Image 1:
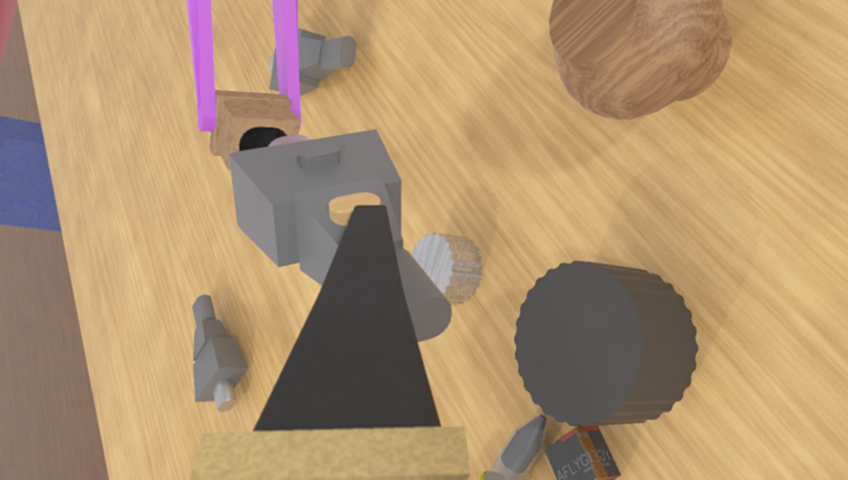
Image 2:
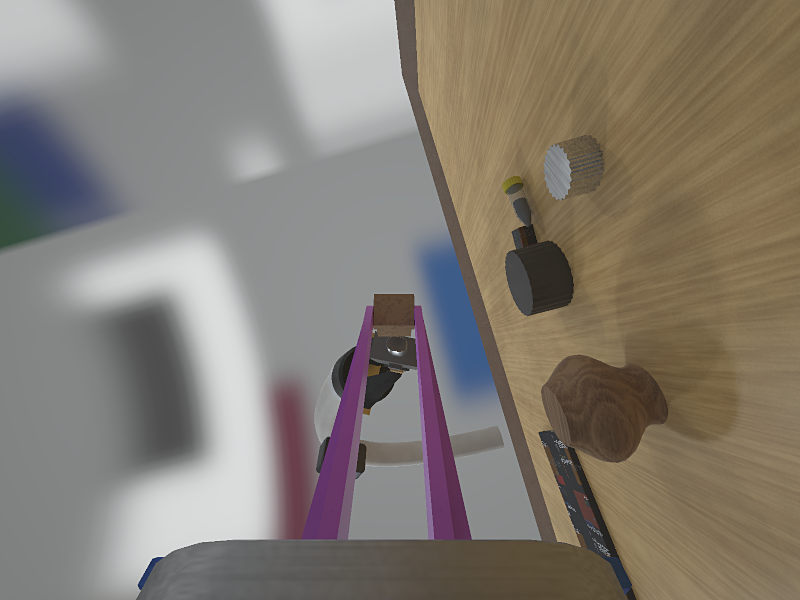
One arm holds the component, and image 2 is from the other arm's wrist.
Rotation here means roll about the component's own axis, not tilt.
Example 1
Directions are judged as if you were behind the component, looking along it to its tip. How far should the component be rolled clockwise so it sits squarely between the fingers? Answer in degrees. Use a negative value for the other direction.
0
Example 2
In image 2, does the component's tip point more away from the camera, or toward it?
toward
